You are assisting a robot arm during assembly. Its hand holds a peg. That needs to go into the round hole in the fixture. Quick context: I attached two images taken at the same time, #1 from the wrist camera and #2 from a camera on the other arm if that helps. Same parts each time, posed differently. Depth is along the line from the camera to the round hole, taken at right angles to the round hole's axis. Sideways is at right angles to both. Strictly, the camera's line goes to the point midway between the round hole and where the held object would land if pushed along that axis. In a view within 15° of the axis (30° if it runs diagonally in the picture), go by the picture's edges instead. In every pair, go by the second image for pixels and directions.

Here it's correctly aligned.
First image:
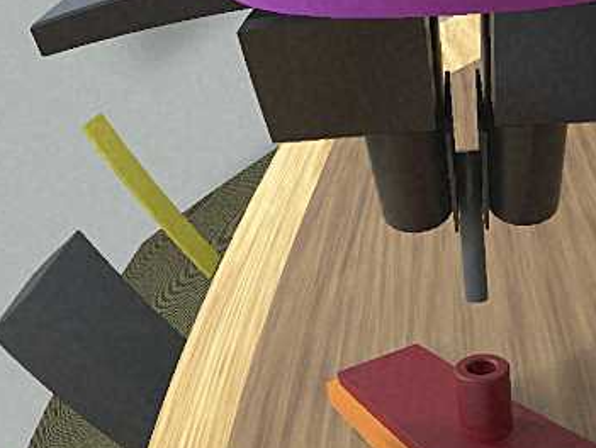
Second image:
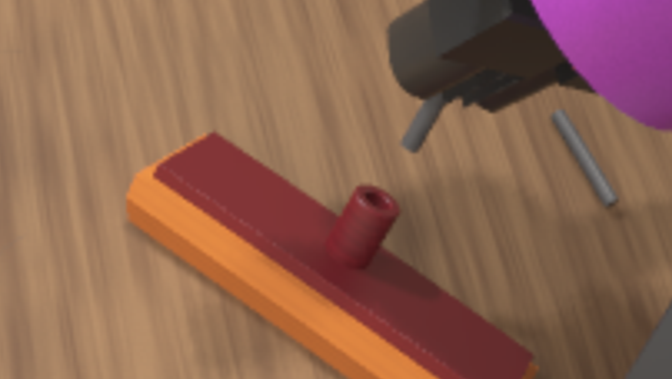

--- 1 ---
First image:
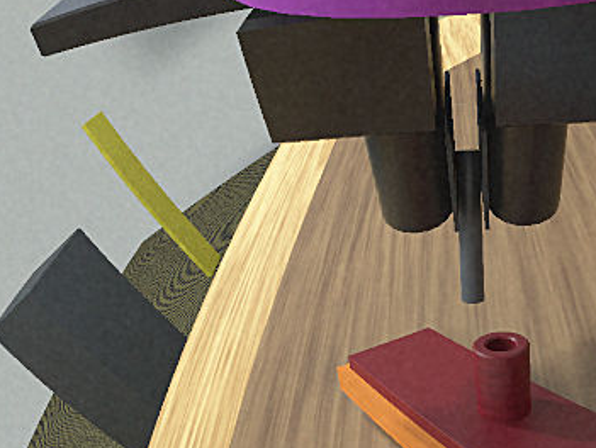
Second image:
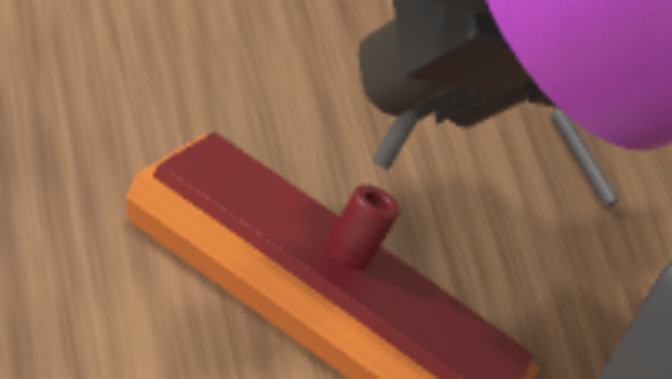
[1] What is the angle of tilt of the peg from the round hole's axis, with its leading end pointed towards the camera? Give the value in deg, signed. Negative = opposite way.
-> +2
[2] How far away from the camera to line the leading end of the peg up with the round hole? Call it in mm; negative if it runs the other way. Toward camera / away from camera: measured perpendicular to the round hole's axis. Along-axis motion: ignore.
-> +3.4
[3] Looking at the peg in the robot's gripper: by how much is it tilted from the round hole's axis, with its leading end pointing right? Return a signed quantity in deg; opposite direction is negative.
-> -1
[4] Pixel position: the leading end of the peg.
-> [381, 162]
